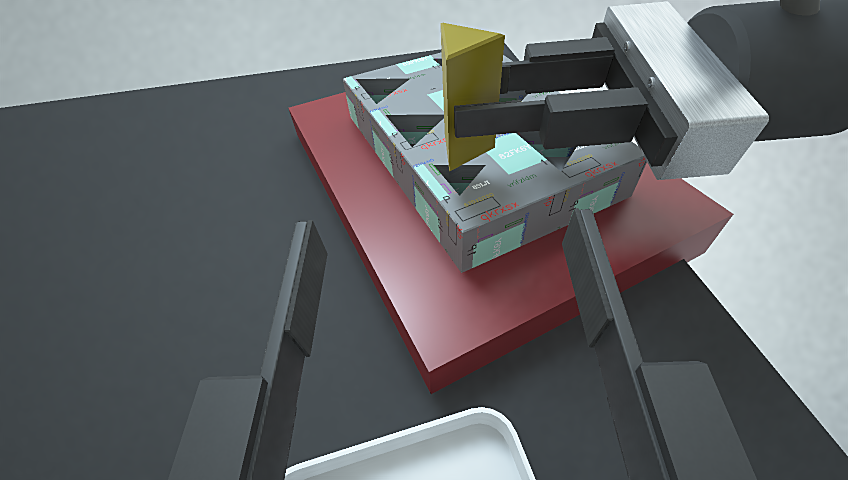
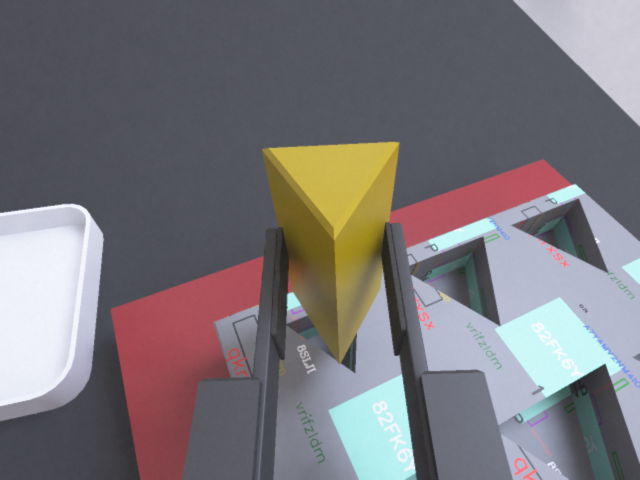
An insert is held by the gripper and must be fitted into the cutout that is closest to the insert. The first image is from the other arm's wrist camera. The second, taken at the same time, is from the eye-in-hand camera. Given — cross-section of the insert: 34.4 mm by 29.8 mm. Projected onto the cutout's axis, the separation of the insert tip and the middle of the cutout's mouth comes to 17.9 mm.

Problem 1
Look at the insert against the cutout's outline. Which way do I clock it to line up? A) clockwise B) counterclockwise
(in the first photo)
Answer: B
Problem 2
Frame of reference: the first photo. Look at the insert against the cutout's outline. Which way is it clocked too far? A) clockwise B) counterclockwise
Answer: A
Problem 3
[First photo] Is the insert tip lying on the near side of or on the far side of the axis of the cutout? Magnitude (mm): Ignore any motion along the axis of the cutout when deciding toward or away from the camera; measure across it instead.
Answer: 0.6 mm to the far side
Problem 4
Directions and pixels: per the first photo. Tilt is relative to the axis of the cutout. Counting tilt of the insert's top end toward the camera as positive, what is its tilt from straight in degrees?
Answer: 6°
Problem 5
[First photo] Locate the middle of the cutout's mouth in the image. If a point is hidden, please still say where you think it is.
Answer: (459, 174)
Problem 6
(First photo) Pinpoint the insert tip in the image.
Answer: (462, 152)
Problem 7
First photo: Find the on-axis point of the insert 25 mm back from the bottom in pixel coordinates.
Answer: (463, 119)
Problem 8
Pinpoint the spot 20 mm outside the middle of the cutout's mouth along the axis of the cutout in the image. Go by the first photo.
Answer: (460, 149)
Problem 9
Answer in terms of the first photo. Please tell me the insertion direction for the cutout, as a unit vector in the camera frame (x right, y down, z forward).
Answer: [0.03, 0.67, 0.74]
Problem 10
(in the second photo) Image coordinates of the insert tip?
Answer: (337, 314)
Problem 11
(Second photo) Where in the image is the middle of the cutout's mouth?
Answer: (332, 329)
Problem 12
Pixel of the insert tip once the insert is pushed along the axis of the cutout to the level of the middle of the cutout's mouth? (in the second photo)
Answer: (334, 333)
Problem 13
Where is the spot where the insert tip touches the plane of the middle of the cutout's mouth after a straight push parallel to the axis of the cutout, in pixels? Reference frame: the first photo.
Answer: (462, 174)
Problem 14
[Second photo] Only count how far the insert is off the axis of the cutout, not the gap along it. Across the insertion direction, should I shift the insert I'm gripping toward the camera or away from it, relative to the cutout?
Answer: I should shift it away from the camera.
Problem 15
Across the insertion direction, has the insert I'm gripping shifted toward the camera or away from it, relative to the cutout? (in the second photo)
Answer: It has shifted toward the camera.
